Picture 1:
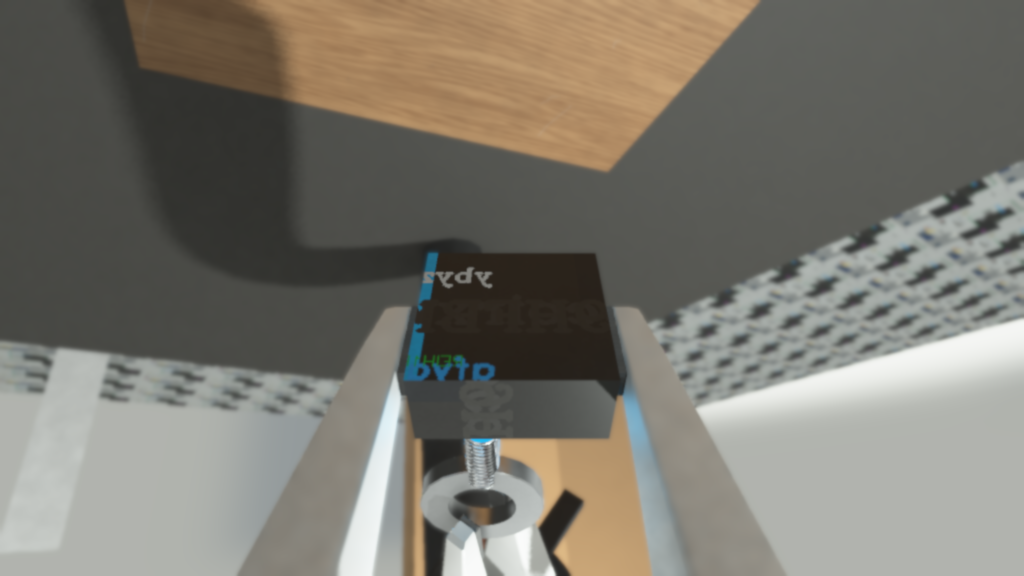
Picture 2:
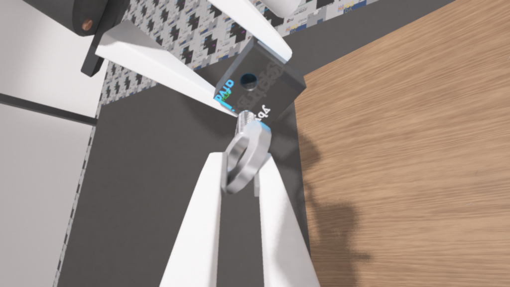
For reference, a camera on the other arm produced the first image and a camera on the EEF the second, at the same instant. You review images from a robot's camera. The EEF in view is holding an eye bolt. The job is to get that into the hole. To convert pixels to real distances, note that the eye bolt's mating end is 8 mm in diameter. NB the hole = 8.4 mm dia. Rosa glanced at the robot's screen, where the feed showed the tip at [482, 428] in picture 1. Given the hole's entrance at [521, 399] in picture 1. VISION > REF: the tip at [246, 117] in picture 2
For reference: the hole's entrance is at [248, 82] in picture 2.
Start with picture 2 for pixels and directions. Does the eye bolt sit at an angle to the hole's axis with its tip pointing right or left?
right

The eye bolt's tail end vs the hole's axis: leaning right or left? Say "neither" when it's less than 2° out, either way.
left

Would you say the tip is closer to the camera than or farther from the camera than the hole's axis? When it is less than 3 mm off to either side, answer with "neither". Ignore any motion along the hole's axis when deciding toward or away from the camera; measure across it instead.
farther

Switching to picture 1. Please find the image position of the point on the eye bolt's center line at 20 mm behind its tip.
[482, 481]

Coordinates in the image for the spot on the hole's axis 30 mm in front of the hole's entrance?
[519, 484]

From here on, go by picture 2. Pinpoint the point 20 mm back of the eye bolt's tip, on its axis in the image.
[243, 144]

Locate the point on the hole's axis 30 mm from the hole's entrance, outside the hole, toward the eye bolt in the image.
[247, 114]

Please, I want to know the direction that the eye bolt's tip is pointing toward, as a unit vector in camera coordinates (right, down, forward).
[0.05, -0.62, 0.78]

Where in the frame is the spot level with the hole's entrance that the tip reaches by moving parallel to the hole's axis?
[247, 99]

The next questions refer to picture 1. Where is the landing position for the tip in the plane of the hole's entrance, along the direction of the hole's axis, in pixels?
[479, 377]

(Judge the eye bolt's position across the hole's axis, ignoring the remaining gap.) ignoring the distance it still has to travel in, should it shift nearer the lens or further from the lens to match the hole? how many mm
nearer the lens, 6 mm

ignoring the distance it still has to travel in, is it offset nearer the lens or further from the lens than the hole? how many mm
further from the lens, 6 mm
